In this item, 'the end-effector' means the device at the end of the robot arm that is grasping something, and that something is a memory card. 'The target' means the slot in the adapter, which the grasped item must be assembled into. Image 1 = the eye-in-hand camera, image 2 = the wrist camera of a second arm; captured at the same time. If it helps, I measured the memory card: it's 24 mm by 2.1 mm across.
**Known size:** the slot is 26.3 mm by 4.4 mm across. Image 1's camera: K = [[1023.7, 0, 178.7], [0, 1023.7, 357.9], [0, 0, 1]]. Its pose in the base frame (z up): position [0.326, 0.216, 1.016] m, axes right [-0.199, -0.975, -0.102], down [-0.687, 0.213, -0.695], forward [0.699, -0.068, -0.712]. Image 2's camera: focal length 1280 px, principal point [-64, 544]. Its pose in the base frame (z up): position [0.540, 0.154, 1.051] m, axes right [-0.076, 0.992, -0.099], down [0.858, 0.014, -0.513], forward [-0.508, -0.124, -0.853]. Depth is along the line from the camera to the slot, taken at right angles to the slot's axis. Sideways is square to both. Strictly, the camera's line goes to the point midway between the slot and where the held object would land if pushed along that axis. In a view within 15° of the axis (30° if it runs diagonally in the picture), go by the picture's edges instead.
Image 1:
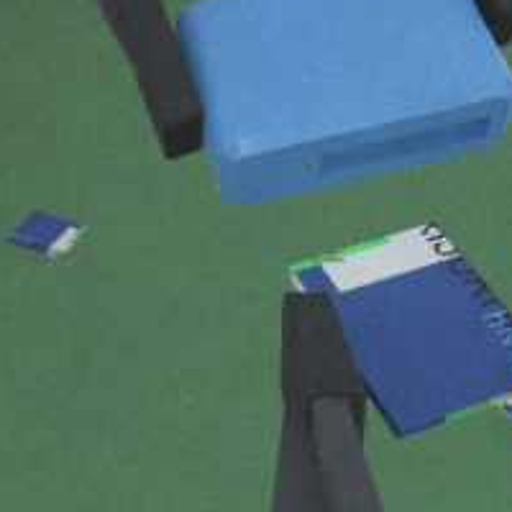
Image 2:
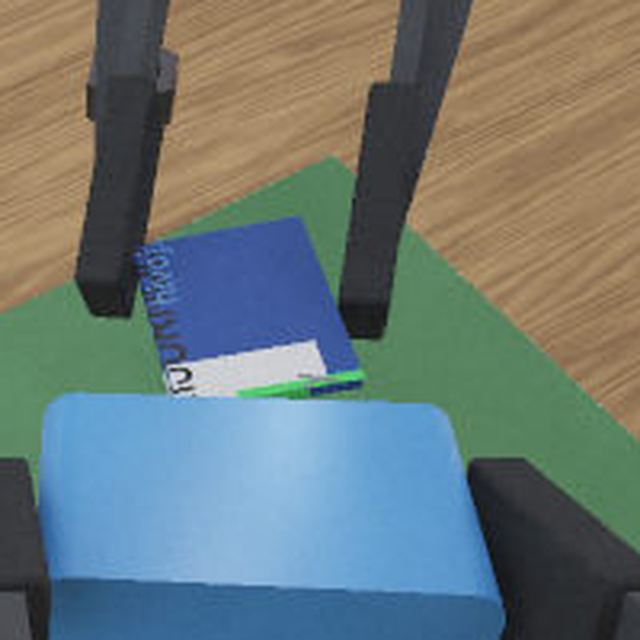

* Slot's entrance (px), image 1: [404, 145]
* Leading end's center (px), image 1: [361, 248]
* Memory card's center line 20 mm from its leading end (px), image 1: [432, 341]
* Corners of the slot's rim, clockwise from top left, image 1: [320, 155], [491, 116], [486, 136], [319, 175]
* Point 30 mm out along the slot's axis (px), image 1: [477, 307]
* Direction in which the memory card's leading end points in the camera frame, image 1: [-0.37, -0.70, 0.61]
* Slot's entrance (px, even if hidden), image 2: [192, 439]
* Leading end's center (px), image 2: [269, 399]
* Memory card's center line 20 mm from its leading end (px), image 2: [234, 292]
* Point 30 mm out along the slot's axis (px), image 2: [183, 295]
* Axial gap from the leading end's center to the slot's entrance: 13.4 mm
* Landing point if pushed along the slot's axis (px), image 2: [278, 468]
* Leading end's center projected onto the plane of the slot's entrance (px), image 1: [335, 179]
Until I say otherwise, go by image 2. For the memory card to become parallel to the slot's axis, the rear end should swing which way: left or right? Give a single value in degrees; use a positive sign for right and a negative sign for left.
8.2
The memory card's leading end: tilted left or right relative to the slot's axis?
Right
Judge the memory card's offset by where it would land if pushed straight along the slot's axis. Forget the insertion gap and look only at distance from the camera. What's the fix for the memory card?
Move it toward the camera.
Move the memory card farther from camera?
No
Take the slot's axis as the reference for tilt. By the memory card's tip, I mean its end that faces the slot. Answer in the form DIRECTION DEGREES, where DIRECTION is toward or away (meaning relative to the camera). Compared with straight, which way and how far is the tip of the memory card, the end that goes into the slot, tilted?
away 10.4
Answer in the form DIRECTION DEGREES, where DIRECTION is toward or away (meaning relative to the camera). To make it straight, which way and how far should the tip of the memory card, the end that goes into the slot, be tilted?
toward 10.4
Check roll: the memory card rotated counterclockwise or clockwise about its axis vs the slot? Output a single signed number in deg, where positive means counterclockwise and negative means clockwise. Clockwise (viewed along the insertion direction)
-7.0
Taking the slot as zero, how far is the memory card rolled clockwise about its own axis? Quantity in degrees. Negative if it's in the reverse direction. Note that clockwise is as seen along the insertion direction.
7.0
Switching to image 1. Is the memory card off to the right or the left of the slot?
It's off to the left.
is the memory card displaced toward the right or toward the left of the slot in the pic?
toward the left
